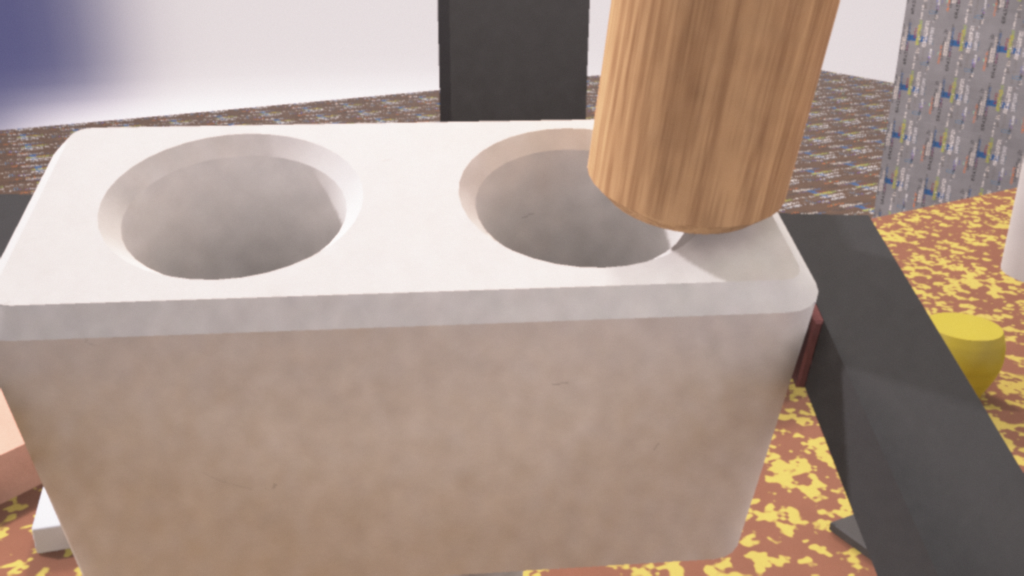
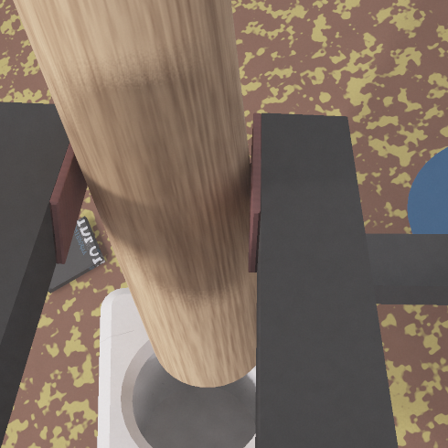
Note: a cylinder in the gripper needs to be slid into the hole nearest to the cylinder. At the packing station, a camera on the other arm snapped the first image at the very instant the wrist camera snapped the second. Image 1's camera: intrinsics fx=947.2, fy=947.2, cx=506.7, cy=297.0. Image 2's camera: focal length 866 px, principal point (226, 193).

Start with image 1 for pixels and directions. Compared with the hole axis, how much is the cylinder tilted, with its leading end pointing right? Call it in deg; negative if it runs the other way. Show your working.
Leading end at (682, 193)
10 mm back along its center line: (700, 108)
If it were straight, that would be at (697, 112)
The difference has a component of 2.7 px right
At about 9.86 px/mm, that's 2.7 / 9.86 = 0.3 mm
Its back end leans asin(0.3 / 10) = 2° that way, so its leading end points left
Answer: -2
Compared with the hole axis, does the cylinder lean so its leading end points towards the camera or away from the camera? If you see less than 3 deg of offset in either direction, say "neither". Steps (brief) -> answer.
Leading end at (682, 193)
10 mm back along its center line: (700, 108)
If it were straight, that would be at (697, 112)
The difference has a component of 5.2 px away from the camera
At about 4.66 px/mm, that's 5.2 / 4.66 = 1.1 mm
Its back end leans asin(1.1 / 10) = 6° that way, so its leading end points towards the camera
Answer: Towards
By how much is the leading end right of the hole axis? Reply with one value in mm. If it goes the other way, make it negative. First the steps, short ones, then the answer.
Leading end at (682, 193), hole at (582, 191)
Gap along the axis ≈ 1.1 mm
Pushed straight in, it lands at (680, 202)
Its miss has a component of 98.9 px right
Scale that way ≈ 9.11 px/mm
Offset = 98.9 / 9.11 = 10.9 mm
Answer: 10.9
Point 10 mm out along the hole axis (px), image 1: (590, 110)
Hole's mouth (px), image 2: (198, 394)
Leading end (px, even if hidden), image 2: (211, 335)
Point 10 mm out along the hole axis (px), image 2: (197, 376)
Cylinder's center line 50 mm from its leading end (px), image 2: (172, 181)
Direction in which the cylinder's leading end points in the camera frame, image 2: [0.09, 0.55, 0.83]
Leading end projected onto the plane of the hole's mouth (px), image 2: (211, 337)
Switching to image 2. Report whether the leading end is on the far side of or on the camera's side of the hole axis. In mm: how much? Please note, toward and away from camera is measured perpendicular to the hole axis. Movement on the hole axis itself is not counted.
Far side, 10.5 mm
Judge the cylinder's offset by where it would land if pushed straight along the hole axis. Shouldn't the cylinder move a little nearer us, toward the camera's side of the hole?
Yes
